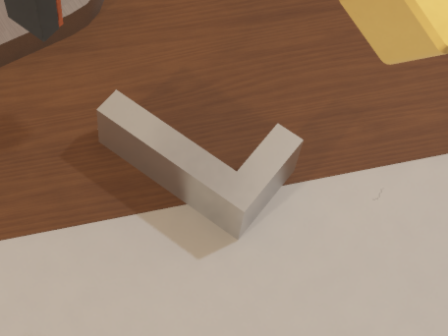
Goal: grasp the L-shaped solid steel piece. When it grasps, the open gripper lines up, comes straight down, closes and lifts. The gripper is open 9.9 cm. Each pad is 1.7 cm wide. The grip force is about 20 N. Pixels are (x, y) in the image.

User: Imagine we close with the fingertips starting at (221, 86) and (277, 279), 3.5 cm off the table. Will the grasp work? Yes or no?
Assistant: No
